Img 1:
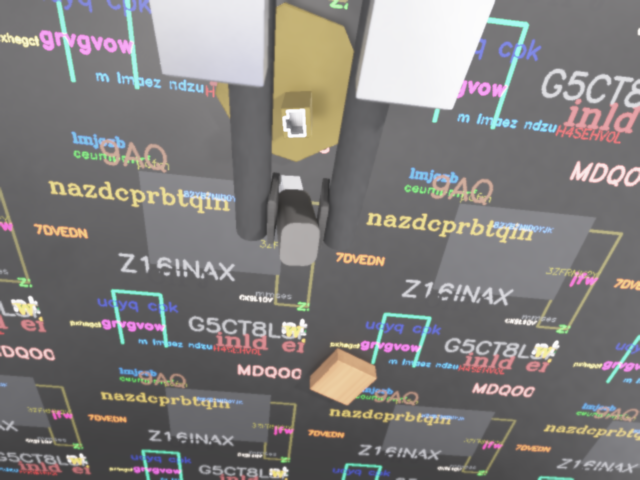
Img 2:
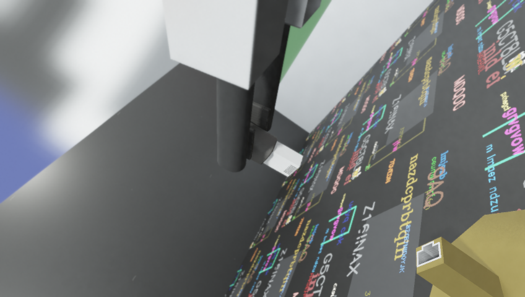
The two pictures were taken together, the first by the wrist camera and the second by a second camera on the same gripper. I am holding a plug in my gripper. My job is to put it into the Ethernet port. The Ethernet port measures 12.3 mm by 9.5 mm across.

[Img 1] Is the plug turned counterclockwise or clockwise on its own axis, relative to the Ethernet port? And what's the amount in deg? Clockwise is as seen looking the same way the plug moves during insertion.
Clockwise, 9°

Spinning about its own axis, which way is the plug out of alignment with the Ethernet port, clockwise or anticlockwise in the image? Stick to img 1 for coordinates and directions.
It's out clockwise.

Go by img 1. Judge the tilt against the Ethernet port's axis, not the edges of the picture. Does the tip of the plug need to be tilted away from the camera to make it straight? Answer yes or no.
no

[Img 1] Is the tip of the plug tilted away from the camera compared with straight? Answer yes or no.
yes

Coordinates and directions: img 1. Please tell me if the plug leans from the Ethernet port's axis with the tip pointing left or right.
Left

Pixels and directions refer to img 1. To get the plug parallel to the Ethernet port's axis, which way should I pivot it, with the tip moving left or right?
Right
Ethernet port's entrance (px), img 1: (296, 123)
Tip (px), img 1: (289, 190)
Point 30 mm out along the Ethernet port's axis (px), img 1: (293, 142)
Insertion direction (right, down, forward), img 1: [0.00, -0.54, 0.84]
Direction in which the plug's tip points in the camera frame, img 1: [-0.14, -0.51, 0.85]
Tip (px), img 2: (295, 166)
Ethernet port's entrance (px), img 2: (428, 254)
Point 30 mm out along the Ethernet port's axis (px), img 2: (379, 220)
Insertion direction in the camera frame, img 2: [0.82, 0.57, 0.03]
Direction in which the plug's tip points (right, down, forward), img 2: [0.86, 0.49, 0.15]
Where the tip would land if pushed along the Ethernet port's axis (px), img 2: (427, 257)
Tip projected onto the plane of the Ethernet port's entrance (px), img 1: (298, 124)

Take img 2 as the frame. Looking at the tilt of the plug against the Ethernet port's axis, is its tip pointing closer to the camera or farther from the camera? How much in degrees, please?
Farther, 7°

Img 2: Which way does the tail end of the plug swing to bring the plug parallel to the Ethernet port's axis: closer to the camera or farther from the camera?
Farther
